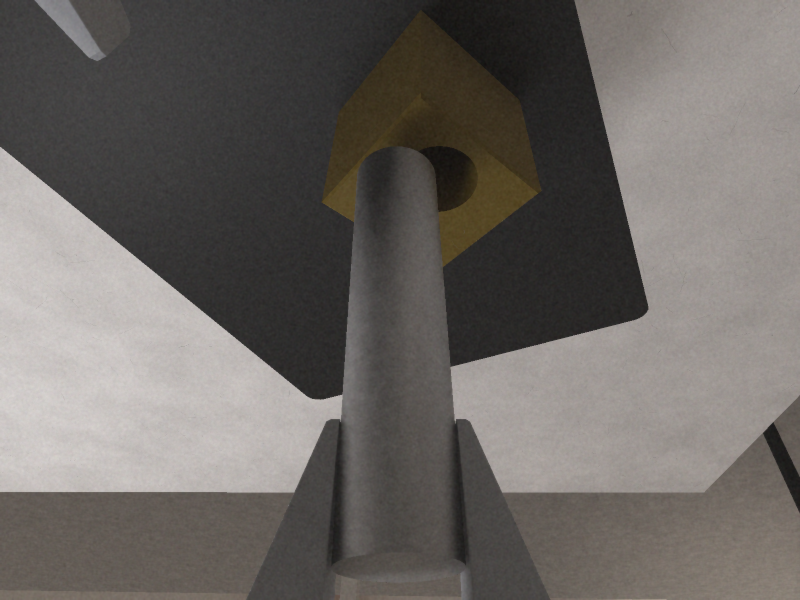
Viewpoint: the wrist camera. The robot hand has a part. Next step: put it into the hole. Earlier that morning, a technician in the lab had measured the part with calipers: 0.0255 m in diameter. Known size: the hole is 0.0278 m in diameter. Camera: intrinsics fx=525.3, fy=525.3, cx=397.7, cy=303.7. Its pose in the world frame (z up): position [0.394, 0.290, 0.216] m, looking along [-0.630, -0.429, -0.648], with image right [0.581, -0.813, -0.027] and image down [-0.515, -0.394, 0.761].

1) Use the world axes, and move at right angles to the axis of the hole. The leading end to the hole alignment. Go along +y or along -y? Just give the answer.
-y
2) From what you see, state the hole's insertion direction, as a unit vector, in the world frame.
[0.00, 0.00, -1.00]
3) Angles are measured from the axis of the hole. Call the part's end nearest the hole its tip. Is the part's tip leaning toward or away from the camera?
It's leaning toward the camera.
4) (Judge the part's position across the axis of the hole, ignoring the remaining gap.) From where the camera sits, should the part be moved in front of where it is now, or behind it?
behind
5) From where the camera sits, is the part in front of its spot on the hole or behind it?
in front
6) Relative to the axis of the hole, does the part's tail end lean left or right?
Right
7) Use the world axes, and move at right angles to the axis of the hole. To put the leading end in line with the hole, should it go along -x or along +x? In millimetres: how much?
1.6 mm +x
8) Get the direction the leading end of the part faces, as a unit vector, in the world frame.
[0.01, 0.05, -1.00]
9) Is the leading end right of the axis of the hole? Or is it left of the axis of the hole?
Left
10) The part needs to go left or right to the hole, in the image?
Right
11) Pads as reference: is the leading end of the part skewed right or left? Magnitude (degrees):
0°
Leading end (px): [396, 179]
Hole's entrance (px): [437, 180]
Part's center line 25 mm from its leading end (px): [396, 234]
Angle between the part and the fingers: 1°
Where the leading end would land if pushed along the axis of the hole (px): [397, 160]
